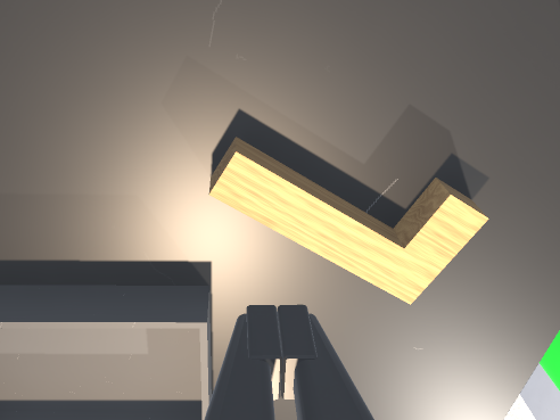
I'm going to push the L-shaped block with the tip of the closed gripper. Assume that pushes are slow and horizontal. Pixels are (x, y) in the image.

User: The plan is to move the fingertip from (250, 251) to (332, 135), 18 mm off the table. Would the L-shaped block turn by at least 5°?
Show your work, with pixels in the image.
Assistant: In the image, it goes mostly up.
The center of mass is at (351, 224). Projected to the push's height, it's at (353, 229).
The push's line passes left of the center of mass.
Pushing up, left of the center of mass, turns it clockwise.
Answer: Yes
